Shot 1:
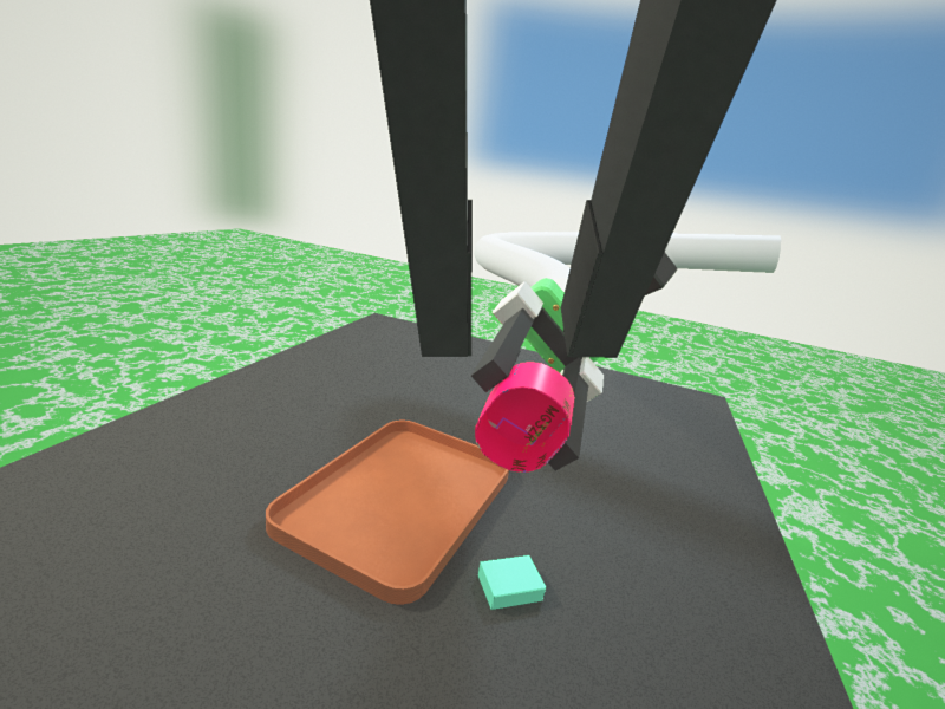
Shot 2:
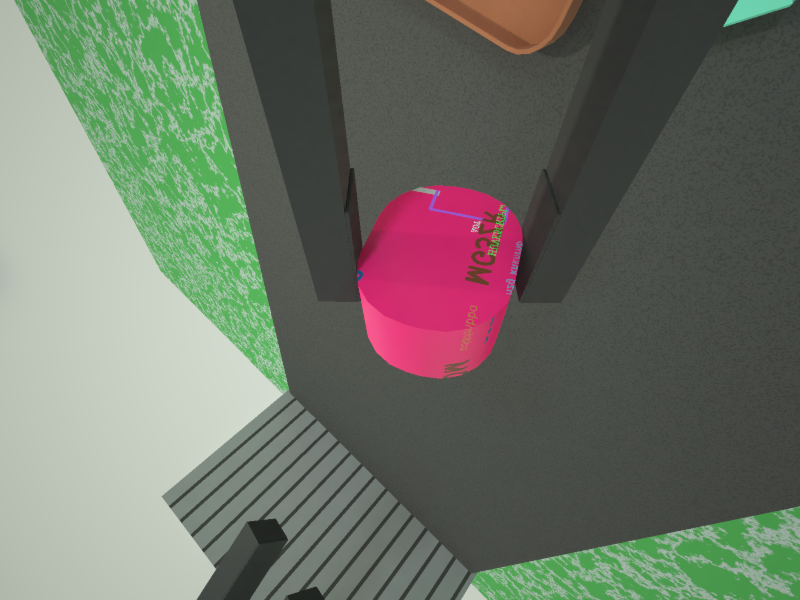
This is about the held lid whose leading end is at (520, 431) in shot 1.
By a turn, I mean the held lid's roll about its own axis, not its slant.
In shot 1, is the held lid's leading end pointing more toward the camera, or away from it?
toward
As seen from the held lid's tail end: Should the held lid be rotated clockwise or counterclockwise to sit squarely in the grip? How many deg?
counterclockwise, 17.8°
